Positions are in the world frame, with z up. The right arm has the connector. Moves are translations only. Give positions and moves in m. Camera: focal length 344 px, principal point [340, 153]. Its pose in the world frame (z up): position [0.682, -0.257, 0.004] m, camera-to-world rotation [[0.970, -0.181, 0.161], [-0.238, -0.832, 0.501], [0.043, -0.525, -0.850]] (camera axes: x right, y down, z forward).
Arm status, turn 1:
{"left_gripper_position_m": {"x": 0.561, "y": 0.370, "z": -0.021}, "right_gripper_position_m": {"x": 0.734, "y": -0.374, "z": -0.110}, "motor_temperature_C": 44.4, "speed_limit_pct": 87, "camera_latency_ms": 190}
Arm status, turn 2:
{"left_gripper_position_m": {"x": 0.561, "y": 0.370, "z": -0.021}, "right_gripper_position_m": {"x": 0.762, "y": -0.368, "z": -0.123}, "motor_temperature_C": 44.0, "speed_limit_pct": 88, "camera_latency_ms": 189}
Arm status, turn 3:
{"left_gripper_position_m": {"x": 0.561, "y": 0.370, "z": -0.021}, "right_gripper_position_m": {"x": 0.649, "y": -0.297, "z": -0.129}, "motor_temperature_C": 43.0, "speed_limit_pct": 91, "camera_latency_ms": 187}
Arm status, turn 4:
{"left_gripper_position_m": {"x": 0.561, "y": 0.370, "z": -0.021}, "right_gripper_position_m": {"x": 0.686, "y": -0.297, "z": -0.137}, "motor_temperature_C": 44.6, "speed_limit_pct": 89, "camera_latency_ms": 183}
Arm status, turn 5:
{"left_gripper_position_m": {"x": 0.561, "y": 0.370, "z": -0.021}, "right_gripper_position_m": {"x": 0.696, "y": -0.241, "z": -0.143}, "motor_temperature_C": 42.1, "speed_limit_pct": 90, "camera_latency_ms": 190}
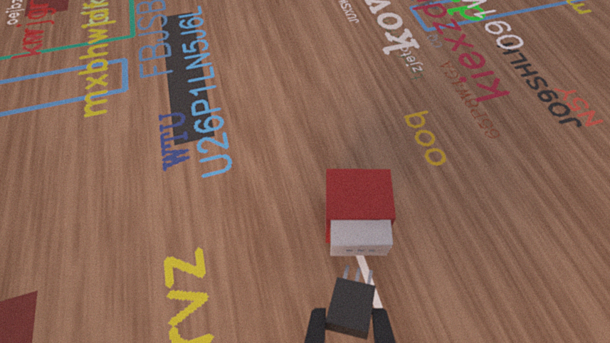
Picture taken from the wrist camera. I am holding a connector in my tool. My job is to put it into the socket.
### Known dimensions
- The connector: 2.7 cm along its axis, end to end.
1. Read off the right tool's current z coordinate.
-0.143
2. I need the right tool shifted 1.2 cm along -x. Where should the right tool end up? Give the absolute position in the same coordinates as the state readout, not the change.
{"x": 0.684, "y": -0.241, "z": -0.143}
